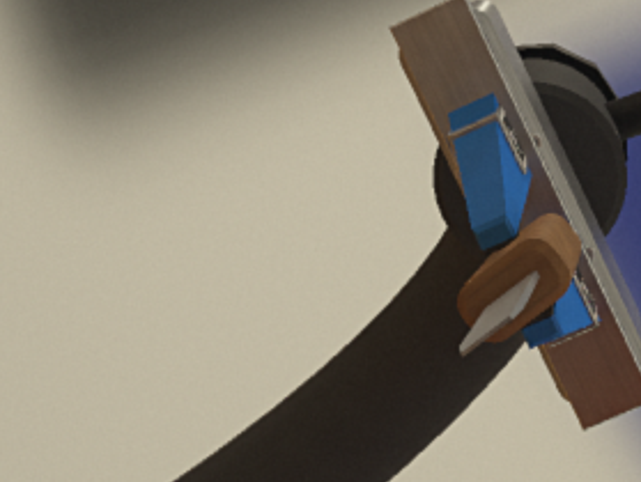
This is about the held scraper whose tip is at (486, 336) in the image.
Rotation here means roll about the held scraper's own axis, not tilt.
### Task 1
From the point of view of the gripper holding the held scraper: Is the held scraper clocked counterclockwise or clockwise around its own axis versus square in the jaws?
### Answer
clockwise

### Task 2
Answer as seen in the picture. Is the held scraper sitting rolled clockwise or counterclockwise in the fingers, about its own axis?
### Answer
counterclockwise

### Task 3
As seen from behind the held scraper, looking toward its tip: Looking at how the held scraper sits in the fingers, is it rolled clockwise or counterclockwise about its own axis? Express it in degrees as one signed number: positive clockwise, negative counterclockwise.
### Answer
13.4
